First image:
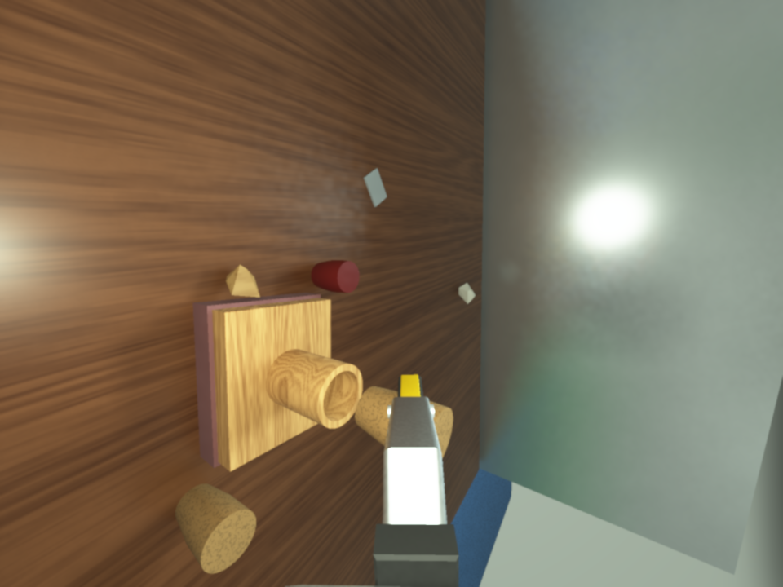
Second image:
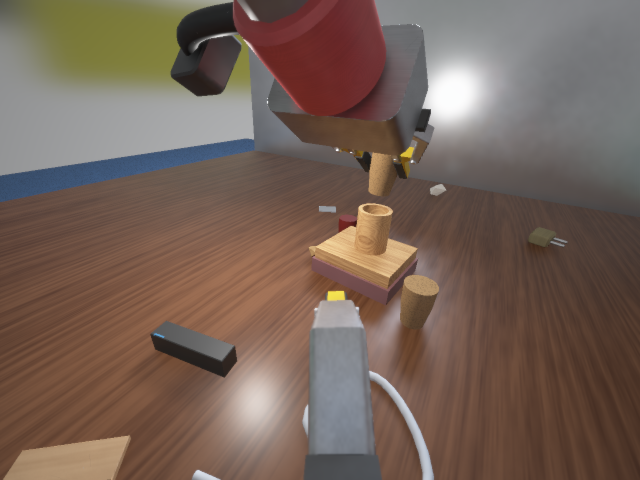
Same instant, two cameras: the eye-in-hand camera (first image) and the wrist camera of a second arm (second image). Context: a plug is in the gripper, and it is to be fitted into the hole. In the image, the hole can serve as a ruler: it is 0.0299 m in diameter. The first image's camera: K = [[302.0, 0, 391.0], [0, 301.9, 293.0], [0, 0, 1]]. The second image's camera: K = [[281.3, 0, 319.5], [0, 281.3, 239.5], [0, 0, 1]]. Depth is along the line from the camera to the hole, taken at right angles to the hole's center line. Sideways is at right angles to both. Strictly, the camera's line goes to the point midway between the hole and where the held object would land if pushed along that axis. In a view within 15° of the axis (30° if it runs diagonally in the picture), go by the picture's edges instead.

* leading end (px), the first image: (368, 406)
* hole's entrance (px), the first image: (342, 395)
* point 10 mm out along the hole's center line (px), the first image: (354, 400)
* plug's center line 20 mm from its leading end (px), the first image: (397, 420)
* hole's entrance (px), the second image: (375, 209)
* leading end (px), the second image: (378, 192)
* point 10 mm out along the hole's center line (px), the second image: (376, 201)
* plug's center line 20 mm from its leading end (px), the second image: (383, 174)
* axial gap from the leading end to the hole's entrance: 20.1 mm
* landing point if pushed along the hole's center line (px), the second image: (376, 209)
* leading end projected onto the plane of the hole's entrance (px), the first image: (342, 396)
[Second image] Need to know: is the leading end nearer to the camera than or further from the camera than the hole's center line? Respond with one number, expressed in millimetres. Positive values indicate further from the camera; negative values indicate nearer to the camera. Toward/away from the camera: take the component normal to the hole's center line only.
0.2
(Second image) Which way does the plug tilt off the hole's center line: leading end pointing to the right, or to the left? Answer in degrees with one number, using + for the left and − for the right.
4
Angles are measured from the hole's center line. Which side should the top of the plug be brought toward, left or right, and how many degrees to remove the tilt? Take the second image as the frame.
Left, 4°
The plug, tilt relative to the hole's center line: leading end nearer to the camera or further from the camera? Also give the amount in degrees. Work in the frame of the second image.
1 degree further
